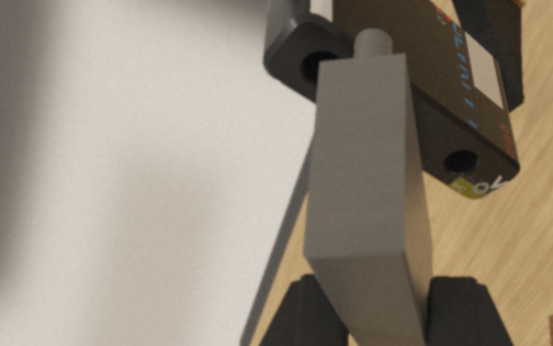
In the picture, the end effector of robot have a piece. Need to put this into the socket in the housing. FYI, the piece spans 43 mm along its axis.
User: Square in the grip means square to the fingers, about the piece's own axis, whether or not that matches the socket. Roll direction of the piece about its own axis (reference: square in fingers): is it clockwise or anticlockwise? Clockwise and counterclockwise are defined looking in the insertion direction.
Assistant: anticlockwise
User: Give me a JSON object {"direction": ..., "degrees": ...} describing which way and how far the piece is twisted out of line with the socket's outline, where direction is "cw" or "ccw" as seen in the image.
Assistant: {"direction": "cw", "degrees": 40}
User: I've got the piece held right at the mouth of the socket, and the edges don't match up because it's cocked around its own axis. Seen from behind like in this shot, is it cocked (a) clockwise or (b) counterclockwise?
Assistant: a
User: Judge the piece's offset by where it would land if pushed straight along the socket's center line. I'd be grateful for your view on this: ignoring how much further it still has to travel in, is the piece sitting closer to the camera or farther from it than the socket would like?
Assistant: closer
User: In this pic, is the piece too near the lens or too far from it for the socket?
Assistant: Too near
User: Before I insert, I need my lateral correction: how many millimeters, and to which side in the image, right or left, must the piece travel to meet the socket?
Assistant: 1.9 mm, right
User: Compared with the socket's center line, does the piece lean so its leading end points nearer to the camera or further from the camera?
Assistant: nearer
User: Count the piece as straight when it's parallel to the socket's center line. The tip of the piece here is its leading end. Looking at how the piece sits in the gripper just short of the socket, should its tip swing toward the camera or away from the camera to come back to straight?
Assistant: Its tip should swing 4° away from the camera.
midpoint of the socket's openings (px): [399, 122]
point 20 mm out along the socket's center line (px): [406, 203]
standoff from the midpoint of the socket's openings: 1.6 mm
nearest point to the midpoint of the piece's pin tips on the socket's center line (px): [400, 127]
